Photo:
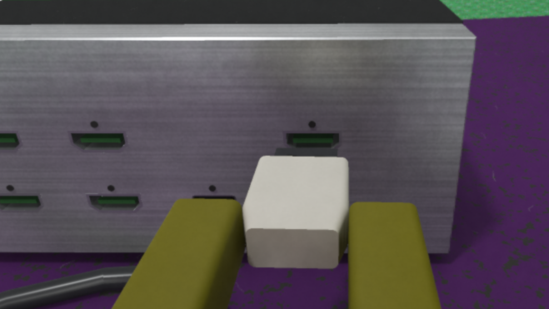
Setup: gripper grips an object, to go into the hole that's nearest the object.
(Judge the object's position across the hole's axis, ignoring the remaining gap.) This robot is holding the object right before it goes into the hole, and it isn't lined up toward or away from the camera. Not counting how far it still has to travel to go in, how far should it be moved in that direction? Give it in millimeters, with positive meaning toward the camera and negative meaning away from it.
-6.6 mm

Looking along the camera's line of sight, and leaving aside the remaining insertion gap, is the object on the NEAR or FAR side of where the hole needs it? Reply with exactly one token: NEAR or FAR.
NEAR
